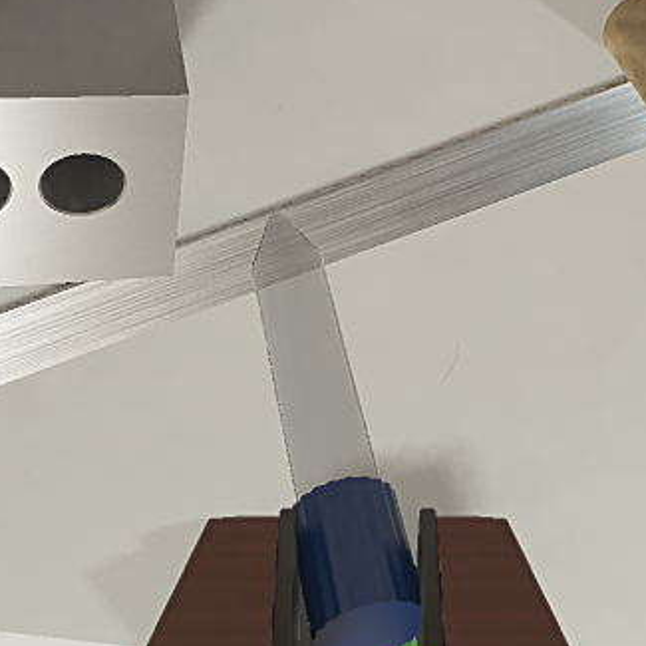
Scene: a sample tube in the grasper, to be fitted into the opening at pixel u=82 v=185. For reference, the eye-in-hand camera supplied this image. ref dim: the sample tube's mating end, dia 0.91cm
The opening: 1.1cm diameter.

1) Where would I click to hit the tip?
[276, 218]
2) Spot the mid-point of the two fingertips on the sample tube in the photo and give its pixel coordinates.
[357, 551]
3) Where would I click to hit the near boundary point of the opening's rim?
[76, 155]
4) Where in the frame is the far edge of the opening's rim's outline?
[88, 213]
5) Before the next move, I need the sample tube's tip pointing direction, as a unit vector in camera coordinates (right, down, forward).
[-0.22, -0.61, 0.76]
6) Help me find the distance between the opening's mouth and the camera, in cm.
15.6 cm
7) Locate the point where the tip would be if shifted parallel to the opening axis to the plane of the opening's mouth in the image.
[264, 166]
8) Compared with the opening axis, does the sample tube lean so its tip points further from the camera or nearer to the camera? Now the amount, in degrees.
0 degrees
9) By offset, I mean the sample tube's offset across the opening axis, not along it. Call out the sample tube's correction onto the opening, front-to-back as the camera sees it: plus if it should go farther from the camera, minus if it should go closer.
-1.8 mm
